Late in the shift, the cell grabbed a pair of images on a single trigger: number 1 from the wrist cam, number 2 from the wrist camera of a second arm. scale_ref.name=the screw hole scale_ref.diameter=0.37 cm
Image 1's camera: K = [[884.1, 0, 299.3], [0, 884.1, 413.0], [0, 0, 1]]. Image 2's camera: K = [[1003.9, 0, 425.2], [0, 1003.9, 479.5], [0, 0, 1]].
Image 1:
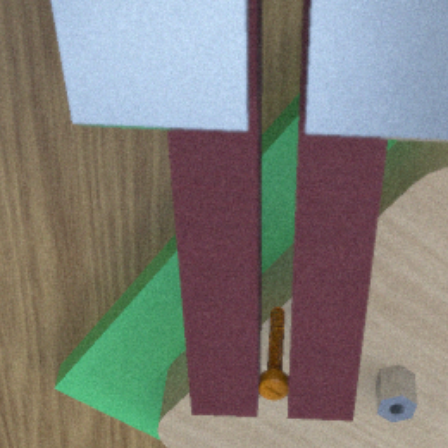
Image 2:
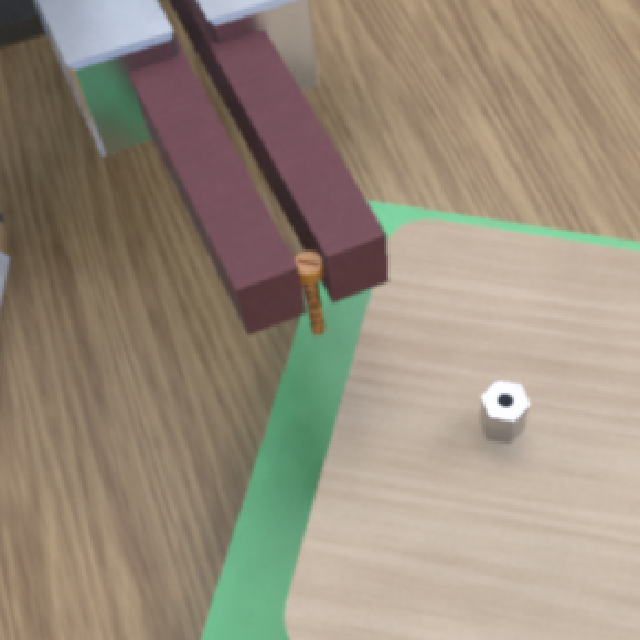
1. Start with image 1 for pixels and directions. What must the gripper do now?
Shift the grasped fastener 25.1 mm to the right and 32.5 mm further from the camera. Then guide it straight in.

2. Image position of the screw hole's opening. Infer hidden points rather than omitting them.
(397, 409)

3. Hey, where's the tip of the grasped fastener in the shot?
(277, 311)

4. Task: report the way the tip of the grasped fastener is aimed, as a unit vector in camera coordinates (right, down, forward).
[0.02, -0.75, 0.66]

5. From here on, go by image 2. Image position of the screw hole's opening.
(505, 400)

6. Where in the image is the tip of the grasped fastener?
(318, 330)

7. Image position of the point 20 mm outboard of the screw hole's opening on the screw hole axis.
(513, 343)

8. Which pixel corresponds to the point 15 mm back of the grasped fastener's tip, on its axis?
(311, 284)

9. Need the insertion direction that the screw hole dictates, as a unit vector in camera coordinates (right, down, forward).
[0.00, 0.45, 0.89]

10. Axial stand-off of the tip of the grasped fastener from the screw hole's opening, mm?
2.3 mm

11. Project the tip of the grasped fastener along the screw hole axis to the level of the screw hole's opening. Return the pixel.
(319, 336)

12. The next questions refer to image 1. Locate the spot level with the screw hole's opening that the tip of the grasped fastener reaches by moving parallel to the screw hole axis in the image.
(278, 304)

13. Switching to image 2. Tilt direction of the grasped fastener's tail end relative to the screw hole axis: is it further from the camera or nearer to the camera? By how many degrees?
0°
